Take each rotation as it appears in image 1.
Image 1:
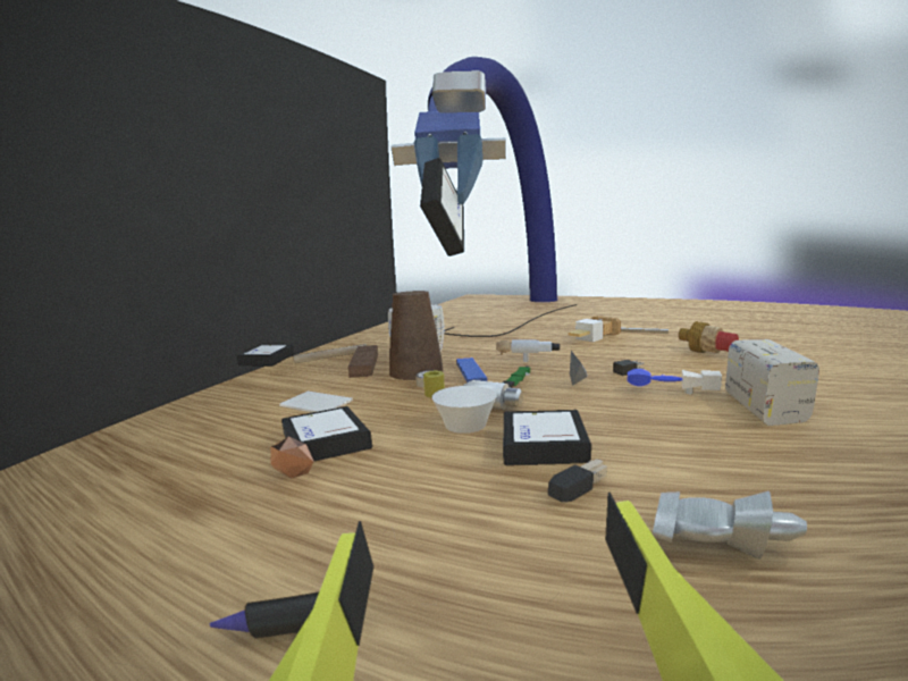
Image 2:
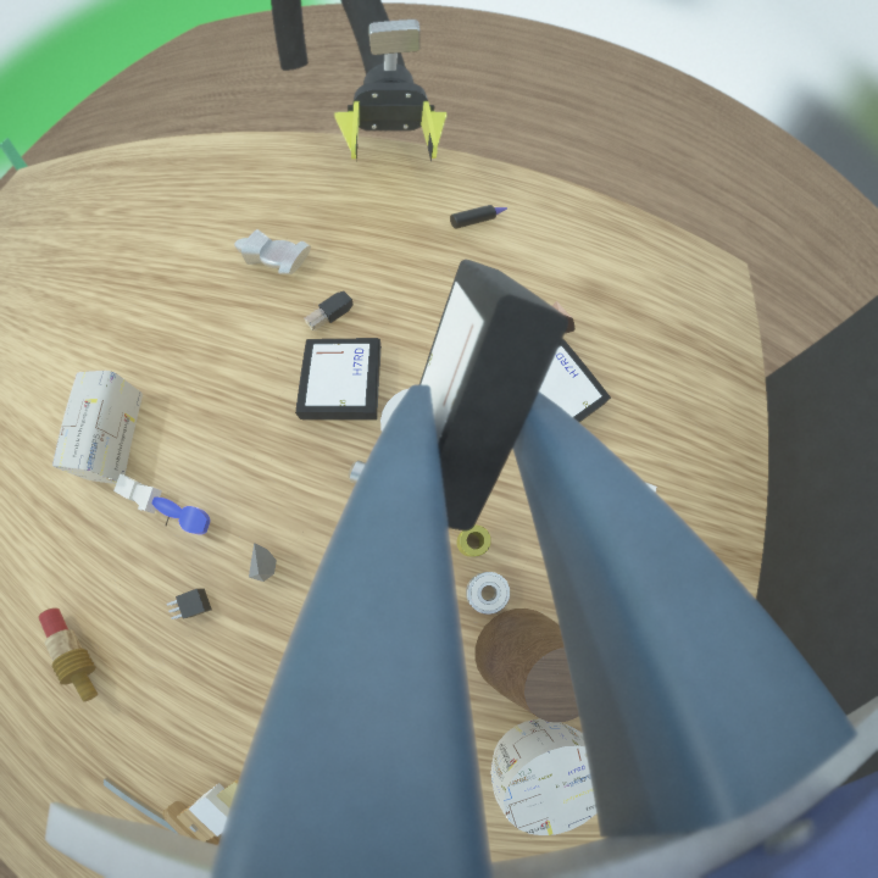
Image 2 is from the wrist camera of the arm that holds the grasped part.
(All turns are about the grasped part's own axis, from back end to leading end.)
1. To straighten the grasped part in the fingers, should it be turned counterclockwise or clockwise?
Clockwise
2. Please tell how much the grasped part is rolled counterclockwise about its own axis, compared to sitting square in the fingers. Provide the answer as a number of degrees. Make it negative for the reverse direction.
17
